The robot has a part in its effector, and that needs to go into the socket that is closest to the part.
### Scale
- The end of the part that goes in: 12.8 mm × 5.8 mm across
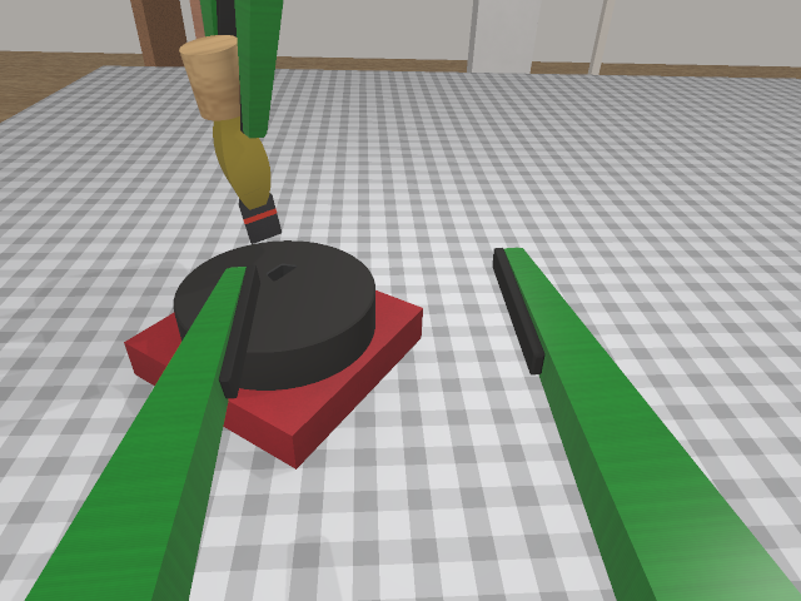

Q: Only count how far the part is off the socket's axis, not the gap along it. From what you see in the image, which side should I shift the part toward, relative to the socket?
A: The right
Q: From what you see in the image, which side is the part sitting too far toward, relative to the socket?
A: The left
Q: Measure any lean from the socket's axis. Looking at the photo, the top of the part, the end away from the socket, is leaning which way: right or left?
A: left
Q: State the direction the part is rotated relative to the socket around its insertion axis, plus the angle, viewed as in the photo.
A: clockwise, 28°
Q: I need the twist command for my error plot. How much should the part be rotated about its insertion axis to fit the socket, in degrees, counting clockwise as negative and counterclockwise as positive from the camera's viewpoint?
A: 28°
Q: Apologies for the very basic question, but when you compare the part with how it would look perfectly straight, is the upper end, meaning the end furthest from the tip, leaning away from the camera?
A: No
